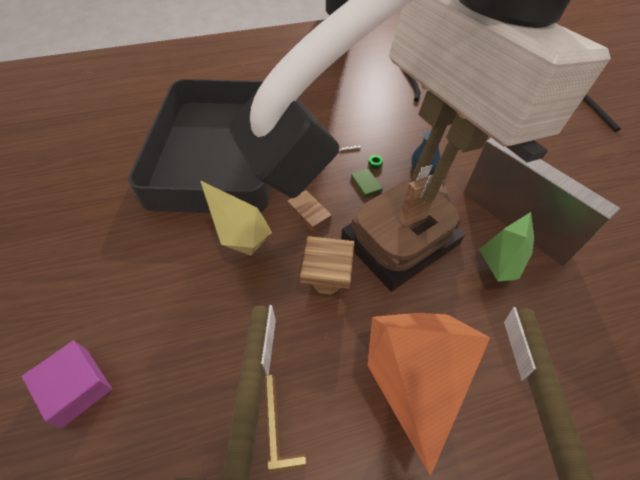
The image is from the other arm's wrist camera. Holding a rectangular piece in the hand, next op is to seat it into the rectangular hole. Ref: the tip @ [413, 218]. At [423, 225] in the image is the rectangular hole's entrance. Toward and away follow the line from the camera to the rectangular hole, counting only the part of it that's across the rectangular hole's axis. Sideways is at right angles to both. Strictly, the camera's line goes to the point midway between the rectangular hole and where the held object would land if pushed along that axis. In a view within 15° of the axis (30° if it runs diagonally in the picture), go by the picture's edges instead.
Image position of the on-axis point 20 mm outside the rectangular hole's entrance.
[429, 208]
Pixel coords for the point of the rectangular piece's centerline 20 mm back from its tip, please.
[418, 200]
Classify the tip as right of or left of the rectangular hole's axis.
Left
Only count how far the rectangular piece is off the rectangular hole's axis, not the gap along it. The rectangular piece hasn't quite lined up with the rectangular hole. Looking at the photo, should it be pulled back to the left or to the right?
It should be pulled back to the right.
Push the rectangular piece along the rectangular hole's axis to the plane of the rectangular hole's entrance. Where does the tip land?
[412, 220]
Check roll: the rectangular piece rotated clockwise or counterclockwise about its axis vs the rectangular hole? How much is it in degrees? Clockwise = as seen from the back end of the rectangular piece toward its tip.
7 deg clockwise
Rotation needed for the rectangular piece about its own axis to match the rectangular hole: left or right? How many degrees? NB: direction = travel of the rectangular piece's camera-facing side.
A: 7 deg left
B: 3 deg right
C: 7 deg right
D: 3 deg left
C
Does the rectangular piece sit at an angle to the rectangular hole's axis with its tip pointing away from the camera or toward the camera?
Toward
